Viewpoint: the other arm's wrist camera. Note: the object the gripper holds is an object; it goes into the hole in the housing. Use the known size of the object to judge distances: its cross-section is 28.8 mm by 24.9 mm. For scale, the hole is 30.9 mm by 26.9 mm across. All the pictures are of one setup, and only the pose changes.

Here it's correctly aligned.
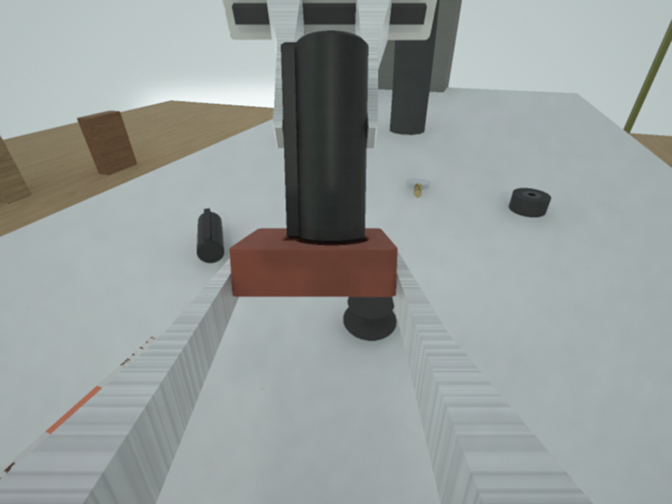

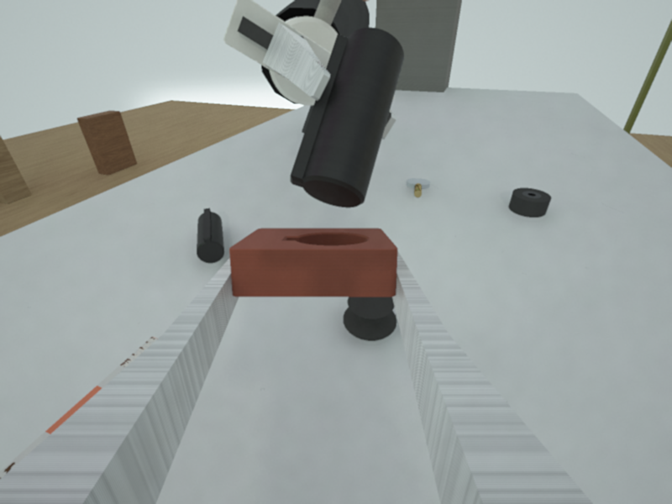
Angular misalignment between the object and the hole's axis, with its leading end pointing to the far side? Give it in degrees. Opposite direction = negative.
-25
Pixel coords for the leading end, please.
(331,194)

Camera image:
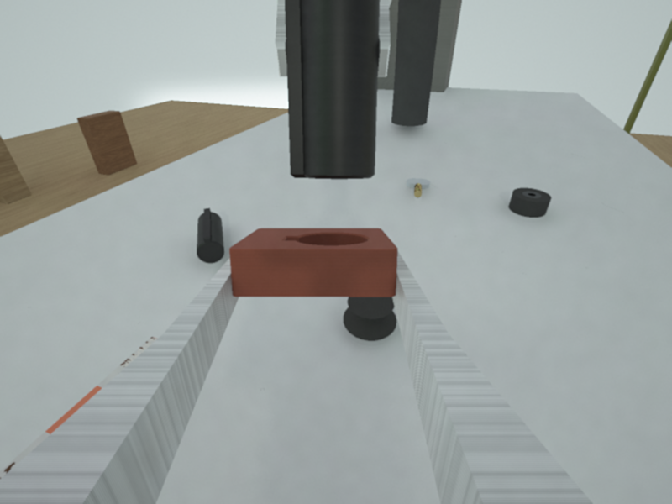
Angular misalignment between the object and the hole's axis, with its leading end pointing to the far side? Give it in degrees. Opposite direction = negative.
2
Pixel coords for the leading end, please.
(338,177)

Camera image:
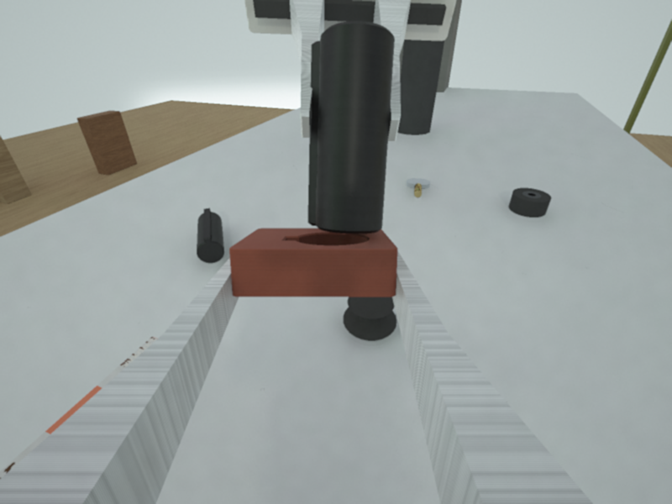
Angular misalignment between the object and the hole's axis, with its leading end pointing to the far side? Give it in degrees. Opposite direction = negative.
-1
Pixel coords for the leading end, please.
(348,229)

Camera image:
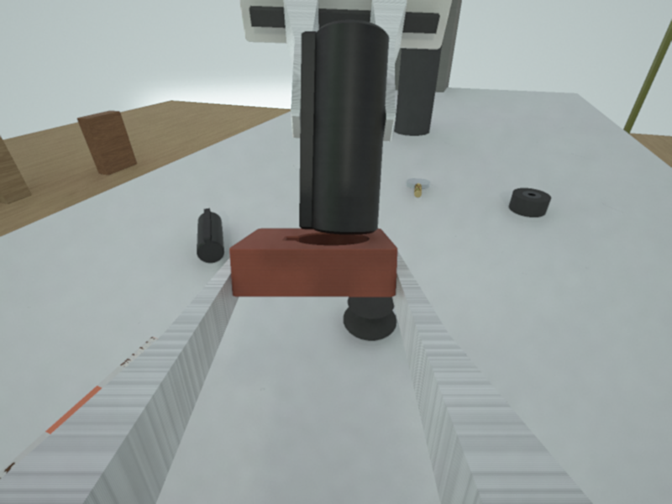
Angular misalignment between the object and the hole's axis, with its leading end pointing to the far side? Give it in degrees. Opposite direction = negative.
-1
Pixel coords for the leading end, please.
(344,230)
